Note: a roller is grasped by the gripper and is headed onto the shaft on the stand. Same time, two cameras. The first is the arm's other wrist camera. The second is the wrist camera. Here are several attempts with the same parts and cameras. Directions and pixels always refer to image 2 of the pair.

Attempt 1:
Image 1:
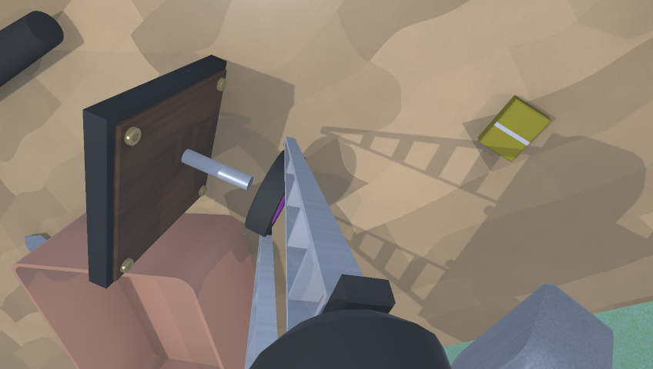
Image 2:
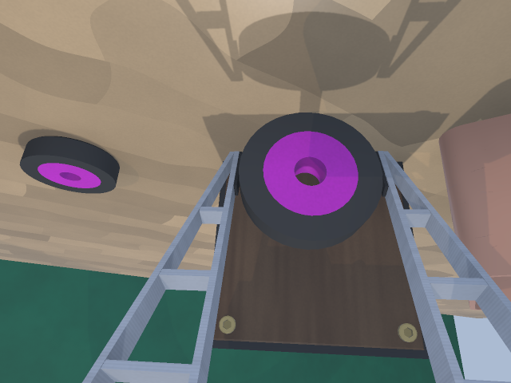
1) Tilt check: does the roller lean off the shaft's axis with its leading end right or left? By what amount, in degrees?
5 degrees left

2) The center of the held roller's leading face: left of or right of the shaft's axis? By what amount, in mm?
2 mm left
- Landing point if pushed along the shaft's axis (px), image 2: (304, 195)

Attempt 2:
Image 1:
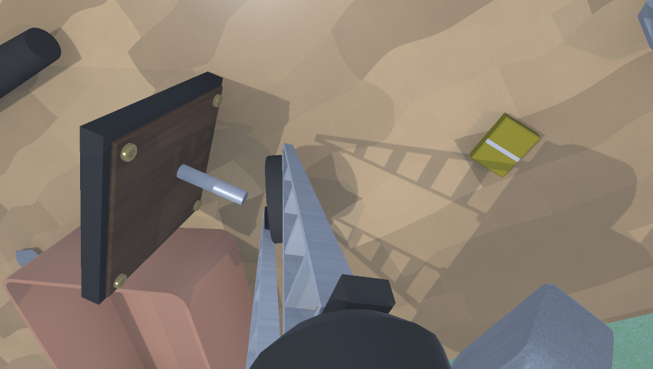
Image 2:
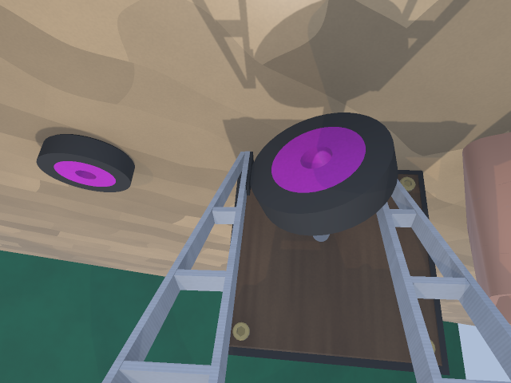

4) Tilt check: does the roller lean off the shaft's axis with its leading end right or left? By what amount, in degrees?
25 degrees right

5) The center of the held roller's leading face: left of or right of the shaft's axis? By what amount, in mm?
4 mm left
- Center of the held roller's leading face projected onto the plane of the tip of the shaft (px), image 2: (321, 195)
